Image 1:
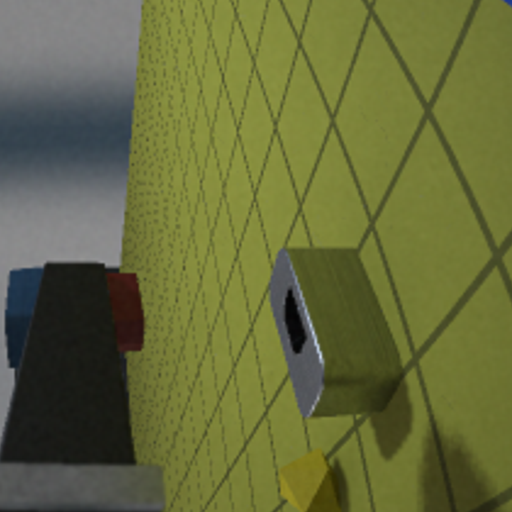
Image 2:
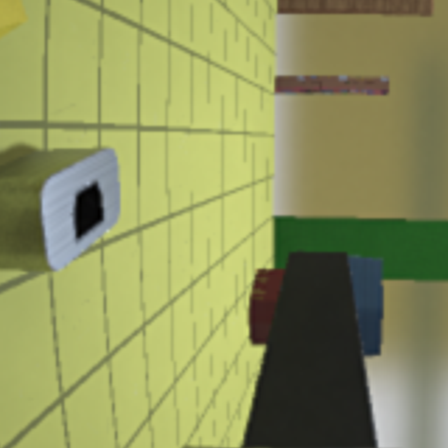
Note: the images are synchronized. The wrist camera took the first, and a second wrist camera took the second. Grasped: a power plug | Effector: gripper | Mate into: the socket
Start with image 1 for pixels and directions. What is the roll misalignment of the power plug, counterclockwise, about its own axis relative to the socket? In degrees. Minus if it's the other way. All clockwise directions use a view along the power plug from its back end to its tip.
13
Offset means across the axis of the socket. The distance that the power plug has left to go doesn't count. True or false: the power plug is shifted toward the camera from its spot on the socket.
True
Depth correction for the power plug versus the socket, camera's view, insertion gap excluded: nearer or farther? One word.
farther
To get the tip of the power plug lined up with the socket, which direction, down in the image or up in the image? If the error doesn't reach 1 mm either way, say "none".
down
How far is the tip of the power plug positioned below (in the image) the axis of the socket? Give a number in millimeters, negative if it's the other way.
-4
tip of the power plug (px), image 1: (139, 314)
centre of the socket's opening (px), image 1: (293, 323)
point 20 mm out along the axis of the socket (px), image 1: (238, 325)
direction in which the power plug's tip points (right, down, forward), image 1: [1.00, -0.02, 0.04]
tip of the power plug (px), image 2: (254, 302)
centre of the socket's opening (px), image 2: (88, 208)
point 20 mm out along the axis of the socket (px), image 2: (145, 208)
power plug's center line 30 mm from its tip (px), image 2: (354, 305)
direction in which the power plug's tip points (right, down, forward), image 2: [-1.00, -0.03, 0.04]
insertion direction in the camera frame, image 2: [-1.00, -0.03, 0.04]
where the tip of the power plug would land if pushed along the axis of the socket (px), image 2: (79, 296)
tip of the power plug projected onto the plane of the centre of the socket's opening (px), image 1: (323, 309)
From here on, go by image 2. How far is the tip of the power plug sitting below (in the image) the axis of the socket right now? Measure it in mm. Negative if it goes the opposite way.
28
